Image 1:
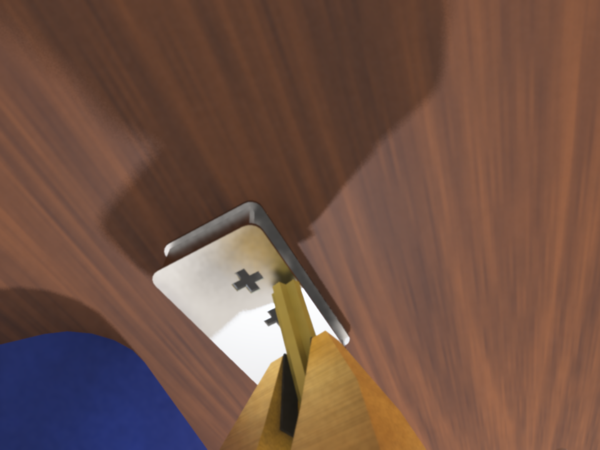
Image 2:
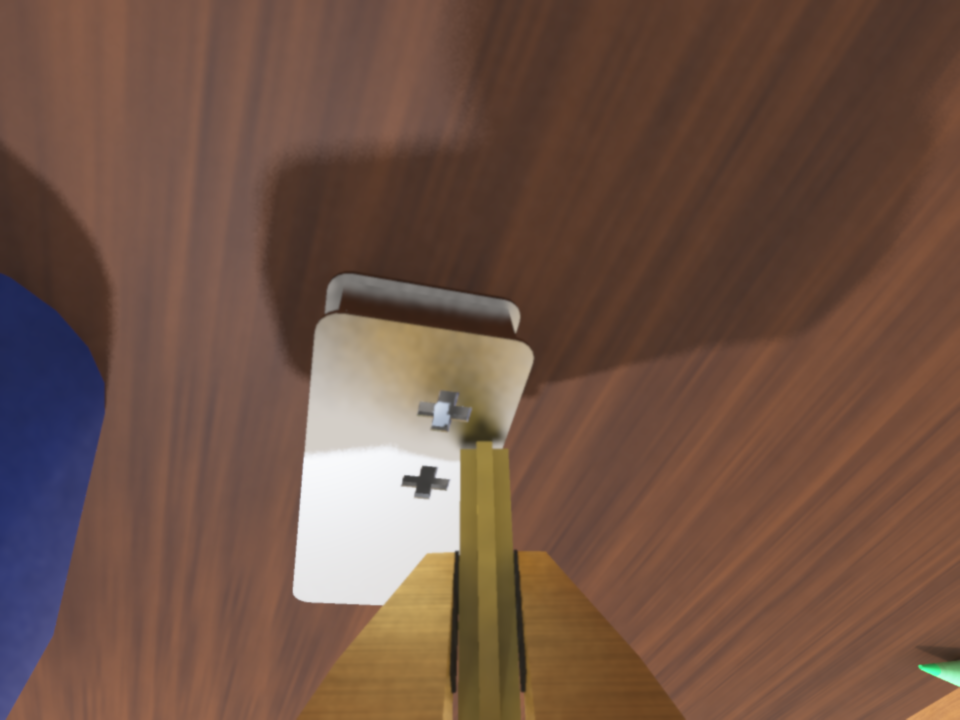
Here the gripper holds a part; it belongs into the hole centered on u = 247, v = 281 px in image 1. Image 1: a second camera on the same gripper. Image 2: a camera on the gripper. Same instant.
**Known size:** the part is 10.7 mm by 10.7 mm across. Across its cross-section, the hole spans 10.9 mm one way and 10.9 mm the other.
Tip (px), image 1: (285, 287)
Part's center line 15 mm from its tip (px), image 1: (295, 325)
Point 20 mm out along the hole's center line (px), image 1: (246, 323)
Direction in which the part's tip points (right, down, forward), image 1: [-0.27, -0.73, 0.63]
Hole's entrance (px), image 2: (444, 411)
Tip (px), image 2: (484, 451)
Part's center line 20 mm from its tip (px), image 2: (485, 541)
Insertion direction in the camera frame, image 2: [-0.10, -0.56, 0.82]
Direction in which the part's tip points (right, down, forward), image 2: [-0.01, -0.82, 0.57]
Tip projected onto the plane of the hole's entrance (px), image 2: (483, 445)
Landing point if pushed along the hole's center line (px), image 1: (284, 283)

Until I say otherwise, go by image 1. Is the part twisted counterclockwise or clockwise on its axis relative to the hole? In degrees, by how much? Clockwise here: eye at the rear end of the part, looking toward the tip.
15° counterclockwise

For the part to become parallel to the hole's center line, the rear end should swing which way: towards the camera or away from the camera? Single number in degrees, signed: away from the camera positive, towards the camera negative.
-18

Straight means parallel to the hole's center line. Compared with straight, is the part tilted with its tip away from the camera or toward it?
It's tilted with its tip toward the camera.

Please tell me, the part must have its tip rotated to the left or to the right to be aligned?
To the right.

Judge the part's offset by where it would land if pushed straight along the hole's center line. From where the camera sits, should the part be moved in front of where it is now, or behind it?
in front

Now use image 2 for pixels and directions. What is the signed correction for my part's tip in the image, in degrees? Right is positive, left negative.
-6°

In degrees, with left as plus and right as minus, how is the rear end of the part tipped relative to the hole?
+6°
